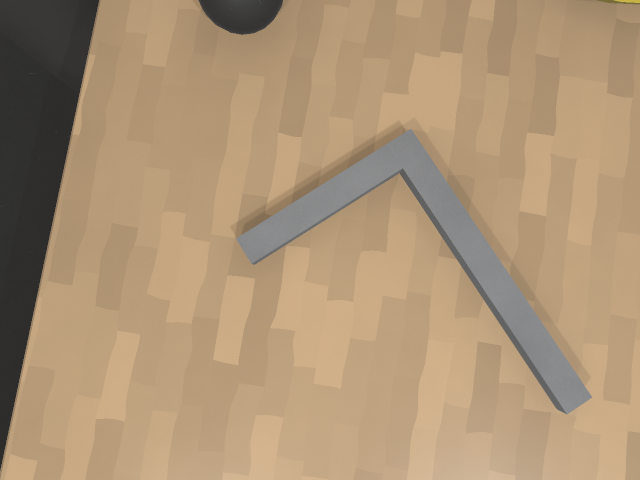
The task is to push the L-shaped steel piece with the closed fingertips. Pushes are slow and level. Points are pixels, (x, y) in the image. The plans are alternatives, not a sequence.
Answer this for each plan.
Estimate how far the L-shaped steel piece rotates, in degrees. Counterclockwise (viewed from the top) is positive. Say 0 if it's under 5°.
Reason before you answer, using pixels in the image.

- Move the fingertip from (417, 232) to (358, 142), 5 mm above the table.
Center of mass: (423, 244)
Looking along the push, its line passes 1 mm right of the center of mass.
That leaves almost no lever to turn it.
Answer: 0

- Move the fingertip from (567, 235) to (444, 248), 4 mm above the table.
Center of mass: (423, 244)
Looking along the push, its line passes 3 mm left of the center of mass.
That leaves almost no lever to turn it.
Answer: 0

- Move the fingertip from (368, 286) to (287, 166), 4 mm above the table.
Center of mass: (423, 244)
Looking along the push, its line passes 35 mm left of the center of mass.
Pushing on the left turns it clockwise.
Answer: -13
